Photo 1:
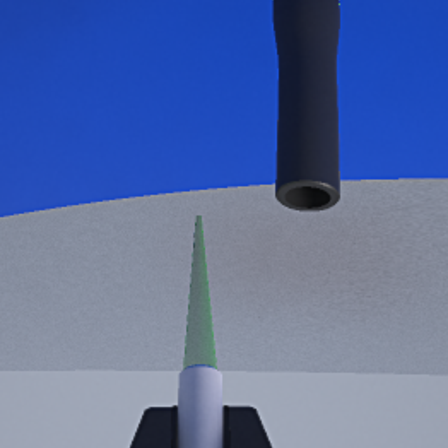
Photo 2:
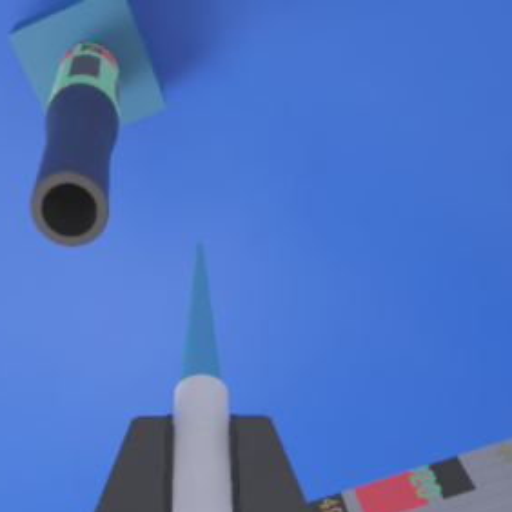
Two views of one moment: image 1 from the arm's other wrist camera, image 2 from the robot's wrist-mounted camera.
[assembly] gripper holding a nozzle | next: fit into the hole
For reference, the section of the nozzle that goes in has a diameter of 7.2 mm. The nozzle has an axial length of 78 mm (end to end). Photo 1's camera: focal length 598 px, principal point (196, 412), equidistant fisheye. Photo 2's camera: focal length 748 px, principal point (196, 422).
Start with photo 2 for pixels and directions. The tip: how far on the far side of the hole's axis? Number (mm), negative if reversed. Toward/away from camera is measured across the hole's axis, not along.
4.4
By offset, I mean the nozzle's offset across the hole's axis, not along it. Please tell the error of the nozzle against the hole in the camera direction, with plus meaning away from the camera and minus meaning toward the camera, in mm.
+4.4 mm
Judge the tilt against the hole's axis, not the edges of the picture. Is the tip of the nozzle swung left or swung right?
It's swung right.
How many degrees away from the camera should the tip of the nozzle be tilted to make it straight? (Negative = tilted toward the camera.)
13°
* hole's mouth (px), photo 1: (307, 197)
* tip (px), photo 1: (198, 217)
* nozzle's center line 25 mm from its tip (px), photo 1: (199, 304)
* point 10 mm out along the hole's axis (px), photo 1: (307, 232)
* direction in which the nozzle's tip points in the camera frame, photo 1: [-0.01, -0.94, 0.35]
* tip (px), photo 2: (200, 246)
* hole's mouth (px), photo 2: (69, 210)
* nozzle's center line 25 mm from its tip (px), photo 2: (200, 325)
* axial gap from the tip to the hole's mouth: 10.7 mm
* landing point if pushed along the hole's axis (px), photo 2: (195, 227)
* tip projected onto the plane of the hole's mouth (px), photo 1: (201, 179)
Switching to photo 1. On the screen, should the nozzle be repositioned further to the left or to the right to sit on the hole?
It should be repositioned further to the right.
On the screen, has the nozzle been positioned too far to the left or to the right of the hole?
It has been positioned too far to the left.
